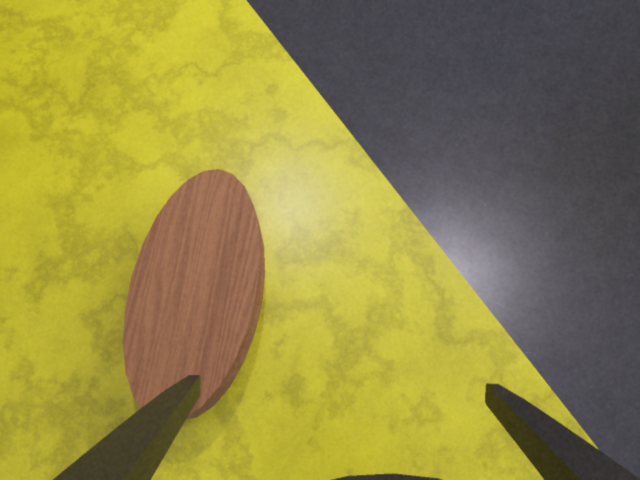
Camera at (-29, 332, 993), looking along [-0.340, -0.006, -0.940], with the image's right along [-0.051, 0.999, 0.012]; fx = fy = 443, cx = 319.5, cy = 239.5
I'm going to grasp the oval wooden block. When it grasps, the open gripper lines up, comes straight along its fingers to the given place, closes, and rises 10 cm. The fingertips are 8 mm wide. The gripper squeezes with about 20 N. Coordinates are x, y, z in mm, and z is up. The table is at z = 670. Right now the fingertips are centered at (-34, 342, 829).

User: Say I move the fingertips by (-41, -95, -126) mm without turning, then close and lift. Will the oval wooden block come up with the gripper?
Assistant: Yes.

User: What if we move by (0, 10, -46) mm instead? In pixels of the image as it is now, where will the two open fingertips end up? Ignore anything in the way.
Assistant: (248, 389) and (471, 395)

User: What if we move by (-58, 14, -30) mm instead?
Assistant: (264, 256) and (482, 262)
